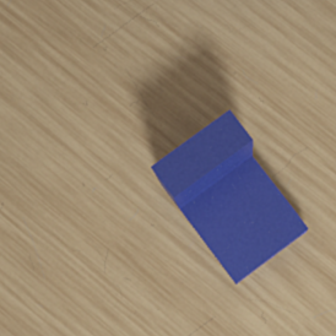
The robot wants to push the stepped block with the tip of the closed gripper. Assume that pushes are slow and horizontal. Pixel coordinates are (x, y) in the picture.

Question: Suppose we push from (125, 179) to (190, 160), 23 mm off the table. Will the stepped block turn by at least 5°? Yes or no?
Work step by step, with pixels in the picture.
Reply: In the picture, it goes mostly right.
The center of mass is at (221, 188).
The push's line passes above the center of mass.
Pushing right, above the center of mass, turns it clockwise.
Answer: Yes
